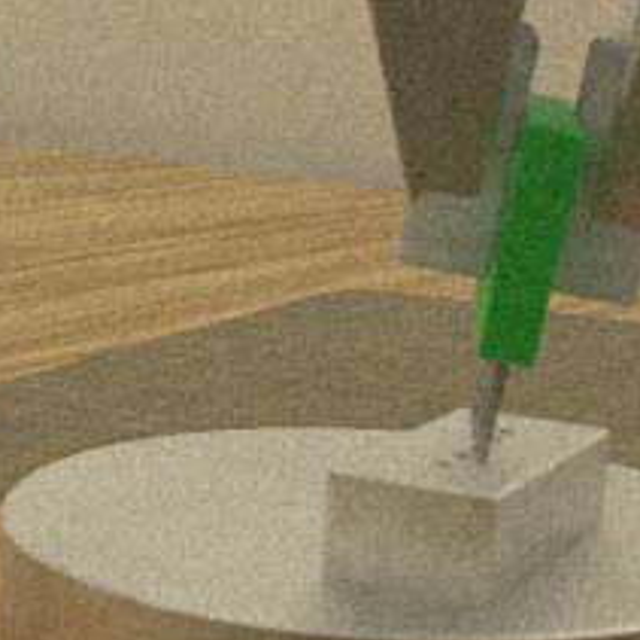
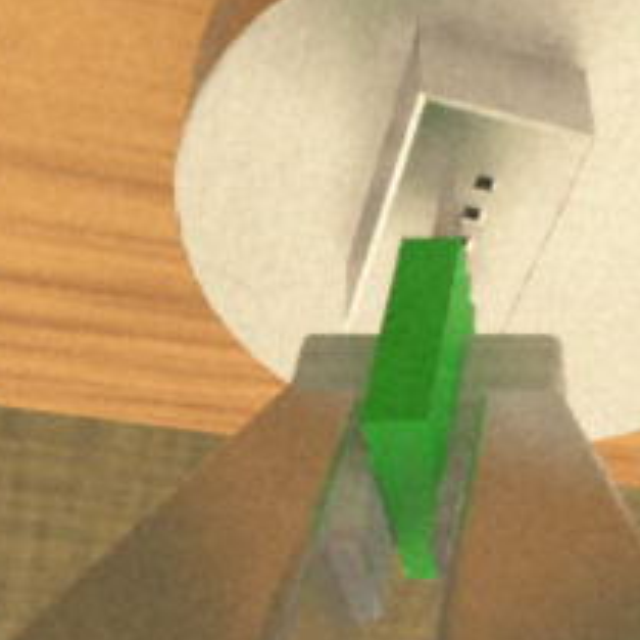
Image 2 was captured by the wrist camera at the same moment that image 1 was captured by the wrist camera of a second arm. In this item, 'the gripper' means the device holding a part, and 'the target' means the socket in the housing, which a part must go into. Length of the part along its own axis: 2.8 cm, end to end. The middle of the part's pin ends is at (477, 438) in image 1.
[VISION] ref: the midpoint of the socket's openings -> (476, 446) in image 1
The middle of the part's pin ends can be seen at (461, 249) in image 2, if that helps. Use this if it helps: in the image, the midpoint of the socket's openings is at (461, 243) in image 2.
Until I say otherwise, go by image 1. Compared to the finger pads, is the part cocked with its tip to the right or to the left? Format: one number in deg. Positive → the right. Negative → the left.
0
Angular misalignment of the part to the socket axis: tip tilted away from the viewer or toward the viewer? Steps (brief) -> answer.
If it were straight, the part would be seen about 77° from end-on
It's seen about 74° from end-on
Its rear end leans 77 - 74 = 3° toward the viewer, so its tip points away from the viewer
Answer: away
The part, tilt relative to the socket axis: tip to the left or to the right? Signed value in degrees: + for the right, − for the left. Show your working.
Tip at (477, 438)
20 mm back along its center line: (529, 208)
If it were straight, that would be at (494, 202)
The difference has a component of 34.7 px to the right
At about 12.29 px/mm, that's 34.7 / 12.29 = 2.8 mm
Its rear end leans asin(2.8 / 20) = 8° that way, so its tip points to the left
Answer: -8
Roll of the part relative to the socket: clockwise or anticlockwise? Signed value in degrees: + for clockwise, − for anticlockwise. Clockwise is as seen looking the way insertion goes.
-23
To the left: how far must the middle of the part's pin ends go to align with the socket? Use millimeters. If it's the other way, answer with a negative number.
0.0
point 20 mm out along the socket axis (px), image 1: (493, 211)
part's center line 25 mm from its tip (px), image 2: (421, 474)
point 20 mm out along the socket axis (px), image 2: (469, 425)
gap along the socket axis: 0.8 mm
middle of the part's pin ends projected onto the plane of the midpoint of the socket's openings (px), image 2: (460, 243)
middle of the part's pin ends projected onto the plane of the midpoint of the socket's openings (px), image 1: (476, 447)
